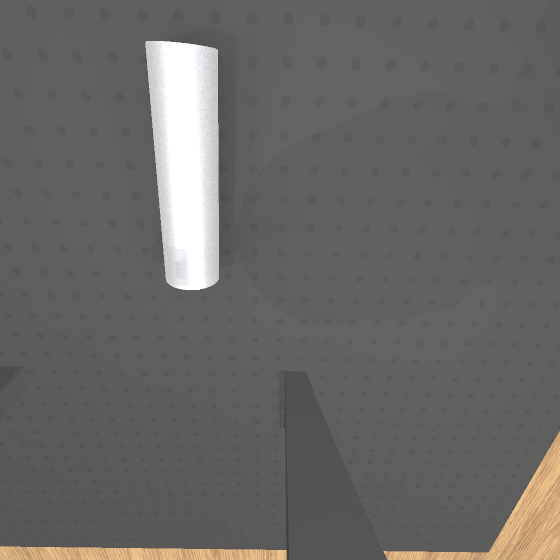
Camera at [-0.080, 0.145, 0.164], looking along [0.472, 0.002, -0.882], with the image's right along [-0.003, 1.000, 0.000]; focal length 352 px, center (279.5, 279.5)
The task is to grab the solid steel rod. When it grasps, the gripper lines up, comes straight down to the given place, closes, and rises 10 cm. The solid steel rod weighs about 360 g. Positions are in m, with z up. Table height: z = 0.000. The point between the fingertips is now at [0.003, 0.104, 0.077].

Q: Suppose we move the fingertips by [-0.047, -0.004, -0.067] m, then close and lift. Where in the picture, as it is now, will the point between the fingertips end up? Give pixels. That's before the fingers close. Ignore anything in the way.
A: [177, 186]

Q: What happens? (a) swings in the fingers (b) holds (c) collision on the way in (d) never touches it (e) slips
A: b
